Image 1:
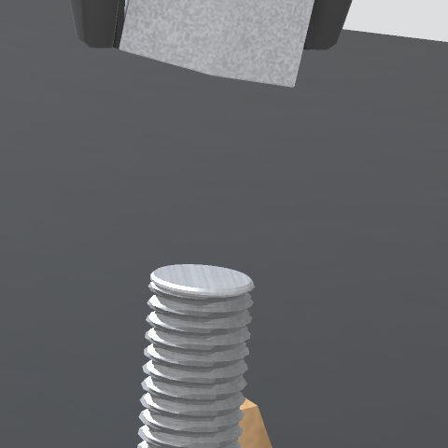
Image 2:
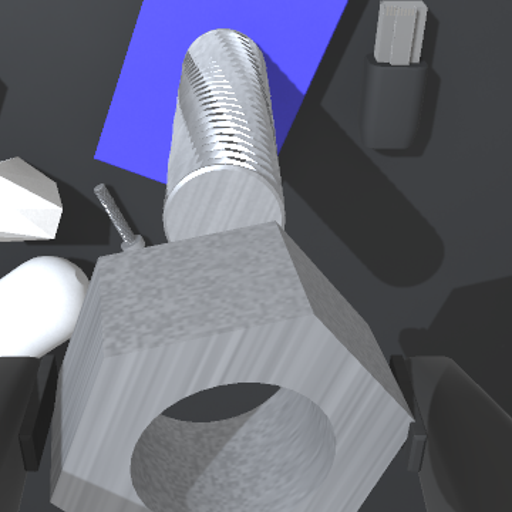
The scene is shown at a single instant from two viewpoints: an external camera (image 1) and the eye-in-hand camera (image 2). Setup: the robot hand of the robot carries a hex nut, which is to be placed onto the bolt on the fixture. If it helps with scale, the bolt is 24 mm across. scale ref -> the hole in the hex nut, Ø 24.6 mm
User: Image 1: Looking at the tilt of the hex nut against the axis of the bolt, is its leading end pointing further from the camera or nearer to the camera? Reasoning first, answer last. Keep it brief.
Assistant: Leading end at (202, 62)
10 mm back along its center line: (212, 17)
If it were straight, that would be at (205, 16)
The difference has a component of 0.3 px further from the camera
At about 0.59 px/mm, that's 0.3 / 0.59 = 0.5 mm
Its rear end leans asin(0.5 / 10) = 3° that way, so its leading end points nearer to the camera
Final answer: Nearer
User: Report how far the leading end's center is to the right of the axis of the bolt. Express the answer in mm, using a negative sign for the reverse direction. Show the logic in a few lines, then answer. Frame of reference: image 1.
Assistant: Leading end at (202, 62), bolt at (202, 276)
Gap along the axis ≈ 47.2 mm
Pushed straight on, it lands at (186, 272)
Its miss has a component of 15.8 px to the left
Scale that way ≈ 4.47 px/mm
Offset = 15.8 / 4.47 = 3.5 mm
Final answer: -3.5
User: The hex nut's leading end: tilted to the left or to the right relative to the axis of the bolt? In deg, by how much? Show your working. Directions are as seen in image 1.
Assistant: Leading end at (202, 62)
10 mm back along its center line: (212, 17)
If it were straight, that would be at (205, 16)
The difference has a component of 6.6 px to the right
At about 4.61 px/mm, that's 6.6 / 4.61 = 1.4 mm
Its rear end leans asin(1.4 / 10) = 8° that way, so its leading end points to the left
Final answer: Left, 8 degrees
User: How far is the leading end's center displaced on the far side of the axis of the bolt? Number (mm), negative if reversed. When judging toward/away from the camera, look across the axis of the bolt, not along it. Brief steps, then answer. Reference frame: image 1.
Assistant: Image 1: leading end at (202, 62), bolt at (202, 276)
Image 2: leading end at (211, 356), bolt at (224, 223)
Let g be the gap along the axis, d the offset away from image 1's camera, and s the offset to the right in image 1
s ≈ -3.5 mm
In image 1 it looks 46.5 mm out along the axis: 0.97 g + 0.24 d = 46.5
In image 2 it looks 18.1 mm out along the axis: 0.46 g - 0.79 d + 0.41 s = 18.1
Solving: g = 47.2 mm, d = 2.8 mm
Final answer: 2.8
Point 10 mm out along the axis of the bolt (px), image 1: (205, 232)
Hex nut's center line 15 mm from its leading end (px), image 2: (227, 431)
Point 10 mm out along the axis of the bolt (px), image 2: (224, 249)
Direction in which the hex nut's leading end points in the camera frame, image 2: [-0.15, -0.61, 0.78]
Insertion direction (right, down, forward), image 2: [0.00, -0.59, 0.81]
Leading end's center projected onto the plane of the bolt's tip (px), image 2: (214, 203)
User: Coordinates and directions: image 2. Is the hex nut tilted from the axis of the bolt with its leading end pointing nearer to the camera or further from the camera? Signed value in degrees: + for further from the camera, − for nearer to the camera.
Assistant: -1
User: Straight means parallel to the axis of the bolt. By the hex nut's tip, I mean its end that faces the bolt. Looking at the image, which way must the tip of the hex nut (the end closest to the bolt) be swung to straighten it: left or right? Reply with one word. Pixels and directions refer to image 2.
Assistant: right
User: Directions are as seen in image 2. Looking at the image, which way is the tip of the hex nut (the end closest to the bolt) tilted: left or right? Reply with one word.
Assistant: left
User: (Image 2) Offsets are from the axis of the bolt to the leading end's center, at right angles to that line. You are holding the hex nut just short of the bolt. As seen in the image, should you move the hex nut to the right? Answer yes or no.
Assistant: Yes
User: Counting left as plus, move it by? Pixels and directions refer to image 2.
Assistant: -1.9 mm
